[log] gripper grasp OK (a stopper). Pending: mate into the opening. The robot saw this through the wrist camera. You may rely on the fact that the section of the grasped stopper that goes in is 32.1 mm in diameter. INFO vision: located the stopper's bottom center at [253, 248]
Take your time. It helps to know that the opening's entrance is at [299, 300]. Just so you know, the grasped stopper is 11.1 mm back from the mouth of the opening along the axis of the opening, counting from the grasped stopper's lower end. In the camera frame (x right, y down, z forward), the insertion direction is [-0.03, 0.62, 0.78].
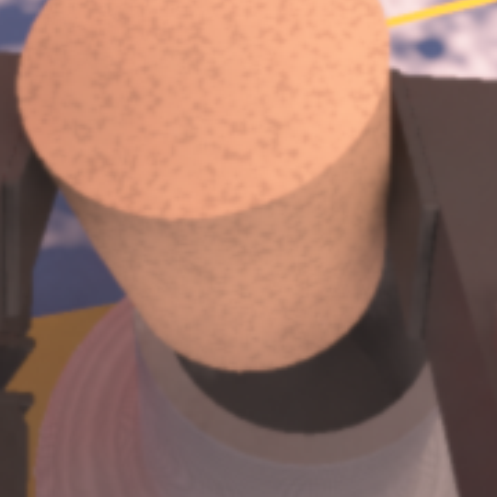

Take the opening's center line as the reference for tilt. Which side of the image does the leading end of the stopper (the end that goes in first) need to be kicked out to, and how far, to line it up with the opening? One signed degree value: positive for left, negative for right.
10°
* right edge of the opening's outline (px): [436, 320]
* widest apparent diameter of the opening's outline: 275 px
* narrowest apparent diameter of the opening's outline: 247 px
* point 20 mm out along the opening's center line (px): [314, 214]
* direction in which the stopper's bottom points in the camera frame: [0.16, 0.62, 0.77]
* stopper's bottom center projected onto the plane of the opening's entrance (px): [249, 294]
